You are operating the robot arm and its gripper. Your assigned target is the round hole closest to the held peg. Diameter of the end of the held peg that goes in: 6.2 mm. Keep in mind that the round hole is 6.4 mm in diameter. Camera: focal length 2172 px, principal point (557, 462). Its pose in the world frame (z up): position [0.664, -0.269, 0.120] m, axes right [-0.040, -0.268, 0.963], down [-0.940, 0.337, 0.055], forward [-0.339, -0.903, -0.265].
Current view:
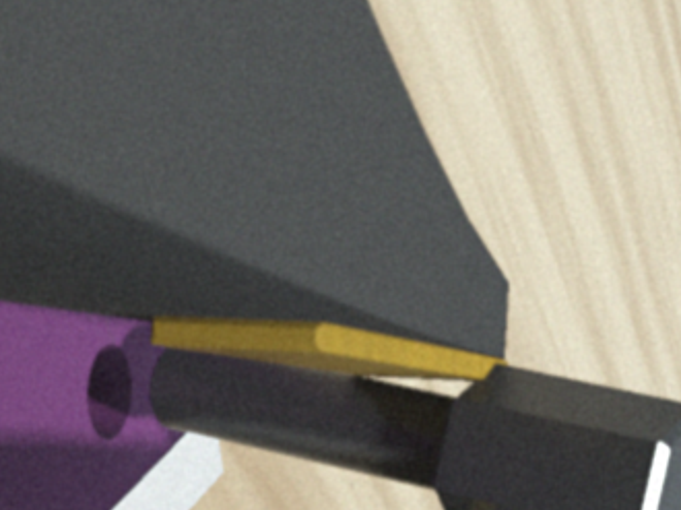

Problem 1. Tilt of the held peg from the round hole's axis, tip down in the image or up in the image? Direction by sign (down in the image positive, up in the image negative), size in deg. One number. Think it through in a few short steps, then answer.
Tip at (172, 381)
30 mm back along its center line: (578, 474)
If it were straight, that would be at (604, 402)
The difference has a component of 71.6 px down in the image
At about 15.92 px/mm, that's 71.6 / 15.92 = 4.5 mm
Its rear end leans asin(4.5 / 30) = 9° that way, so its tip points up in the image
Answer: -9
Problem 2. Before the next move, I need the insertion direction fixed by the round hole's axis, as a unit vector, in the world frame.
[0.00, 0.00, -1.00]
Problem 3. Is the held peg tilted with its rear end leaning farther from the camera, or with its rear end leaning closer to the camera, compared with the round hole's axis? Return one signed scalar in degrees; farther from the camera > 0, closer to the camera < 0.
-7
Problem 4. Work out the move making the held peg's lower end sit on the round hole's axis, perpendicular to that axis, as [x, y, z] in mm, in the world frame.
[-0.2, 2.1, 0.0]
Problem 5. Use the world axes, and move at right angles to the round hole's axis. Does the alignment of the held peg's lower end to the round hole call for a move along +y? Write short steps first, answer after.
Move down in the image ≈ 0.9 mm, along [-0.95, 0.33, 0.00]
Move farther from the camera ≈ -1.9 mm, along [-0.33, -0.95, 0.00]
y: 0.9 × 0.33 + -1.9 × -0.95 = 2.1 mm
Answer: yes
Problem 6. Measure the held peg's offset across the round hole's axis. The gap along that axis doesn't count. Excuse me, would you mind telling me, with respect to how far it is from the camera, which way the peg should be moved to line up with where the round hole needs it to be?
Nearer the camera
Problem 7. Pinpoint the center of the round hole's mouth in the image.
(109, 391)
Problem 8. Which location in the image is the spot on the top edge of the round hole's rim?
(111, 343)
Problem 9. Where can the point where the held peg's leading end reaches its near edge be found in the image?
(147, 379)
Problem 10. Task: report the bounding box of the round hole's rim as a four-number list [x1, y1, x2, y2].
[86, 343, 131, 439]
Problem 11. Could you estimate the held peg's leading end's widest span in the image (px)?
91
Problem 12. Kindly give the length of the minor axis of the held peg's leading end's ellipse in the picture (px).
49
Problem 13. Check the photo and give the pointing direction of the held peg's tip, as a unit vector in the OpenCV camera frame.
[-0.91, -0.20, 0.37]
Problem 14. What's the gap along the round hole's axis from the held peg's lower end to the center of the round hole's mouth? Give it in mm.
3.7 mm
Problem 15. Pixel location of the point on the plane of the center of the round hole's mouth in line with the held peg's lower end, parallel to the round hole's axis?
(123, 379)
